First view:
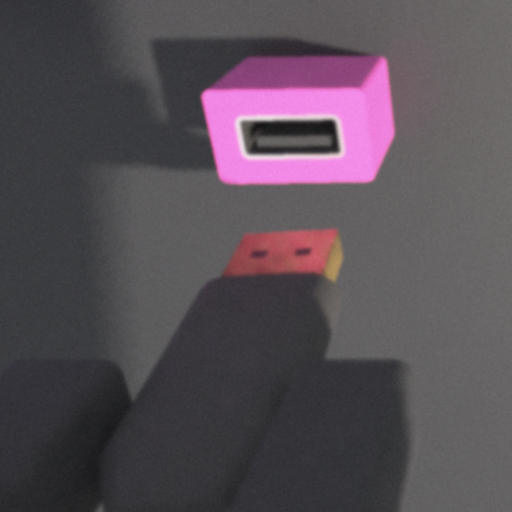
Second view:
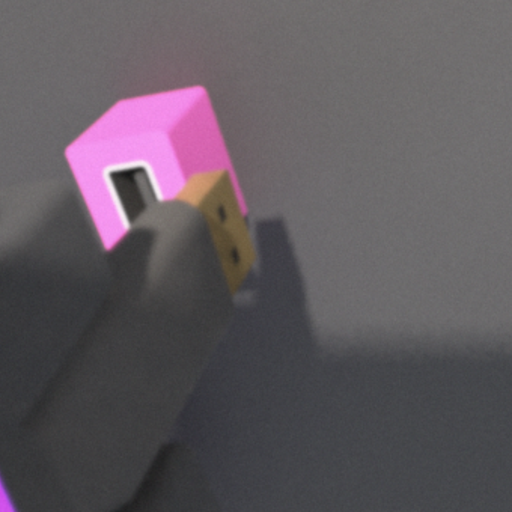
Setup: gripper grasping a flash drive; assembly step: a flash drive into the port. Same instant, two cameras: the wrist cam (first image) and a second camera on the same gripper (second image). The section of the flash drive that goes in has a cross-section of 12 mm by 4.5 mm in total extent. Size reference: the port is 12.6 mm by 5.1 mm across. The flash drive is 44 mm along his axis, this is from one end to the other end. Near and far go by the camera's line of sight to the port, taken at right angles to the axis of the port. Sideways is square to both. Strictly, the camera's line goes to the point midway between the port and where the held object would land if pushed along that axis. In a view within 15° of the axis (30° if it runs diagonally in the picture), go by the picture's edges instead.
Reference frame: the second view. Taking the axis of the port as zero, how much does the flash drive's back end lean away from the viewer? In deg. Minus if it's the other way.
-3
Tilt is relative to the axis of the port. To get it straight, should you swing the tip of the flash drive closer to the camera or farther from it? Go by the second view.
closer
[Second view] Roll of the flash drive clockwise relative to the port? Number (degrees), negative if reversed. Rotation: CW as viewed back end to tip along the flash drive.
0
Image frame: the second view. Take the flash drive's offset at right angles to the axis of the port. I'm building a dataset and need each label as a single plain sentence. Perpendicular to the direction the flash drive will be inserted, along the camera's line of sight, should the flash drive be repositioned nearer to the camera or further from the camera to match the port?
It should be repositioned further from the camera.
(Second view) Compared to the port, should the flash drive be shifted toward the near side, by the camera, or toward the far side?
Toward the far side, 9.8 mm.
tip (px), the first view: [294, 245]
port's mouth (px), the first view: [290, 137]
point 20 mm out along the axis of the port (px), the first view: [236, 206]
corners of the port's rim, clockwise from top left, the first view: [238, 119], [336, 118], [341, 154], [246, 155]
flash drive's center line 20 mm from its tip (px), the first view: [253, 338]
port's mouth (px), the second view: [143, 211]
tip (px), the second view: [225, 216]
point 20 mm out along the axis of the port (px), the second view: [71, 302]
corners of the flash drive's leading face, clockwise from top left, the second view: [191, 174], [228, 167], [257, 258], [221, 264]
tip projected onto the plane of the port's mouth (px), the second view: [239, 192]
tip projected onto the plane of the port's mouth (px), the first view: [307, 223]
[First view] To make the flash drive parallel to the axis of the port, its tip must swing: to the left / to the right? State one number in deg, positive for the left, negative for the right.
-3
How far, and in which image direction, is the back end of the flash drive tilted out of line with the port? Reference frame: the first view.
3° to the right
